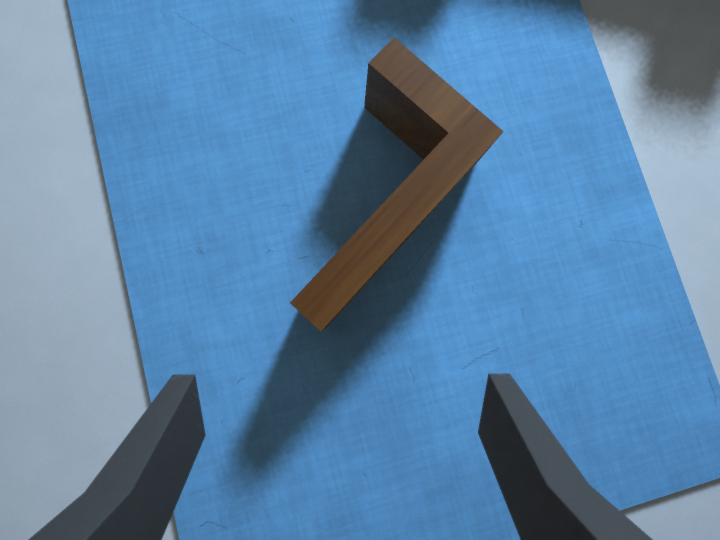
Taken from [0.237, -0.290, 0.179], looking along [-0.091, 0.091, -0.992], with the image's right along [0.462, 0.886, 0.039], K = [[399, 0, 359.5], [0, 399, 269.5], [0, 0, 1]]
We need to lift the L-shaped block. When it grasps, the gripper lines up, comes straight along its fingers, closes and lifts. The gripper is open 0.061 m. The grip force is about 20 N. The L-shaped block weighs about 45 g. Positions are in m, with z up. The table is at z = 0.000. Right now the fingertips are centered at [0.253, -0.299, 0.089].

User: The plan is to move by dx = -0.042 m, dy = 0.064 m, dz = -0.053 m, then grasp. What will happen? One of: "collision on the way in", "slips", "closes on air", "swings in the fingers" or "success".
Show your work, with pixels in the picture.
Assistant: Open fingertips: [363, 187] and [525, 190]
Their height above the table: 0.036 m
Way in: clear.
The fingers overlap it by 0.001 m from their tips.
They meet a corner or a slope.
That's too steep for friction to hold.
Answer: slips

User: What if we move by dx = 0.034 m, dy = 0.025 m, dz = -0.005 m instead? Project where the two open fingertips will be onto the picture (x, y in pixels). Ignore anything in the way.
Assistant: [374, 485] and [638, 481]

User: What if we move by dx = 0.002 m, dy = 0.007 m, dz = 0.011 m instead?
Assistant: [218, 409] and [537, 407]

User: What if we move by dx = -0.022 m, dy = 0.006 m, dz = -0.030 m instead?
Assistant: [224, 307] and [430, 308]

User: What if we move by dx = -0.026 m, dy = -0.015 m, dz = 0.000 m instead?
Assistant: [86, 330] and [368, 330]
